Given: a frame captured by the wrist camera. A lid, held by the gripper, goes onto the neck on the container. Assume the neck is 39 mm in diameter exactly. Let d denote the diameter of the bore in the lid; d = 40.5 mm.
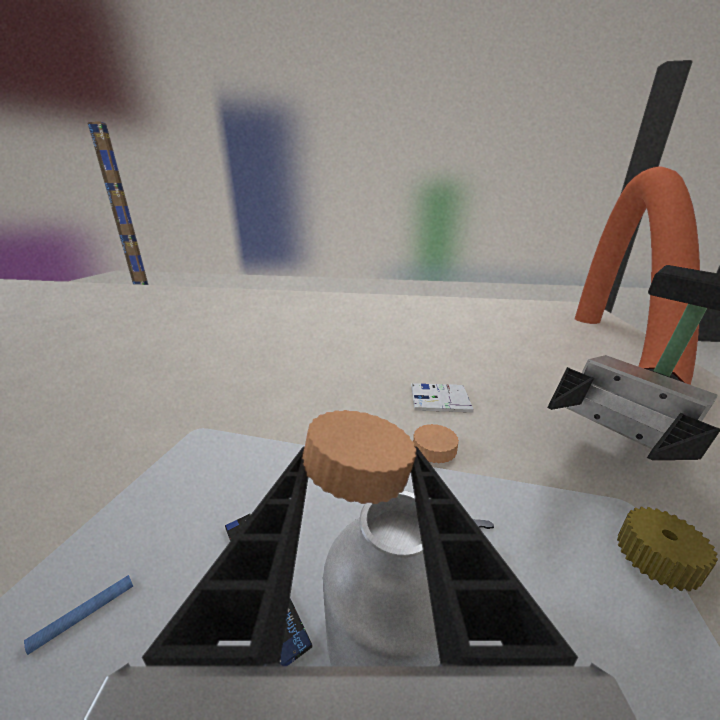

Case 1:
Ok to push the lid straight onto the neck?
Not yet. Tilt the lid's top 12° left and 8° towards the camera, pivoting on its leading end. Move the lid 0.021 m right and 0.005 m away from the camera. Then slide it straight on.
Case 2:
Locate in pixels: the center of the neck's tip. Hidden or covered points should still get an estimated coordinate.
[399, 519]
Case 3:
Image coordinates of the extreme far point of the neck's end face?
[398, 490]
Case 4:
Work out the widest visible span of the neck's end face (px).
77 px
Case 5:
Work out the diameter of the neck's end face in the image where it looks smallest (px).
63 px
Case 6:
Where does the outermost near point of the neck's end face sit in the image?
[400, 554]
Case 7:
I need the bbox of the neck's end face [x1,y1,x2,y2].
[361, 490, 437, 554]
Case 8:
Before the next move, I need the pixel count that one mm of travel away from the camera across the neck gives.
1.7
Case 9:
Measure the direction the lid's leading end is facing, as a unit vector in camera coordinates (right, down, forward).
[-0.21, 0.93, 0.30]
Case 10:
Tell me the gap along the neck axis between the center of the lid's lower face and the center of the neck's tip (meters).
0.038 m
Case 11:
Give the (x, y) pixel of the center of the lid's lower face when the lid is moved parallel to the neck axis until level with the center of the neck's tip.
[355, 525]
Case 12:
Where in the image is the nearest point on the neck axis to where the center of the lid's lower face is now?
[403, 459]
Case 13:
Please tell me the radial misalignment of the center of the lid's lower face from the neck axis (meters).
0.022 m
